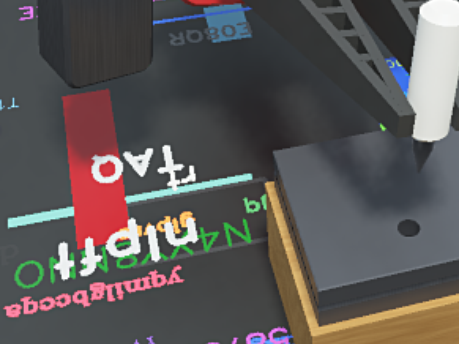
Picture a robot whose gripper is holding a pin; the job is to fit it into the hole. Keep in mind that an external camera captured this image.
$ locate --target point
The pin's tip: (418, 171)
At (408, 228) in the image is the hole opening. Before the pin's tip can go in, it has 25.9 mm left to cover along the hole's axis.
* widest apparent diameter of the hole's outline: 23 px
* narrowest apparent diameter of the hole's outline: 17 px
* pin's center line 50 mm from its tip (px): (445, 9)
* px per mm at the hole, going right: 3.5
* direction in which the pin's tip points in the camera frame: [-0.11, 0.83, 0.54]
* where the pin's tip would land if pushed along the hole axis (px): (413, 236)
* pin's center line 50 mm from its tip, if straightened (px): (429, 22)
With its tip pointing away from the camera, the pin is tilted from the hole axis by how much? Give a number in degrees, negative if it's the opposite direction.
-7
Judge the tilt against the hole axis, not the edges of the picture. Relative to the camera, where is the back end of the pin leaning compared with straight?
Away from the camera
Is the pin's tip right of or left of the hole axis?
right
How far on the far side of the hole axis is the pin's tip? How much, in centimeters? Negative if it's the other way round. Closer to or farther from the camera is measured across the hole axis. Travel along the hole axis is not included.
-0.30
